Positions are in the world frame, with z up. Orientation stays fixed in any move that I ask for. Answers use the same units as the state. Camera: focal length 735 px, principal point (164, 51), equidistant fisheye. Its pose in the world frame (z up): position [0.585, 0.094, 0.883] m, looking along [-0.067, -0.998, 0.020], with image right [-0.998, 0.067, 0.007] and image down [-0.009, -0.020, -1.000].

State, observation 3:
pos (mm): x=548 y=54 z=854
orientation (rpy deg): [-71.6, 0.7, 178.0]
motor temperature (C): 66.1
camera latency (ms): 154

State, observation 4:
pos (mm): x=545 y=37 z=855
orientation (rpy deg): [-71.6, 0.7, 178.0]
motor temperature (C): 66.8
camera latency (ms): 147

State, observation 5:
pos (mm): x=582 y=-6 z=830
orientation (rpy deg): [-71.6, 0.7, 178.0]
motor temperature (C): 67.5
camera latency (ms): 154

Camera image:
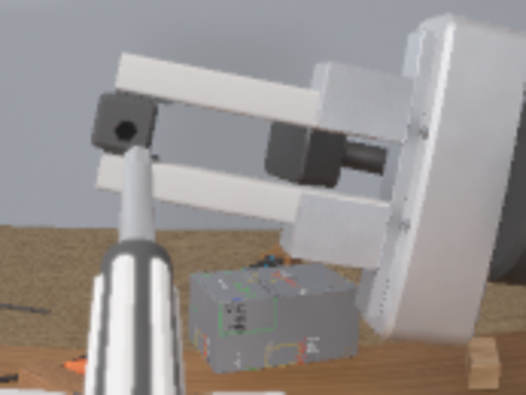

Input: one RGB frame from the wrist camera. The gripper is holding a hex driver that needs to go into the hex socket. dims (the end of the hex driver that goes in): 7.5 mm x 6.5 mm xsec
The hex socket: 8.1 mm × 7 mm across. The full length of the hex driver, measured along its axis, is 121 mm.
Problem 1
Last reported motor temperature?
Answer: 67.5 C

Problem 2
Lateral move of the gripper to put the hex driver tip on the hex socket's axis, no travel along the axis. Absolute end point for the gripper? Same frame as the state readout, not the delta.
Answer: x=584 y=-6 z=832
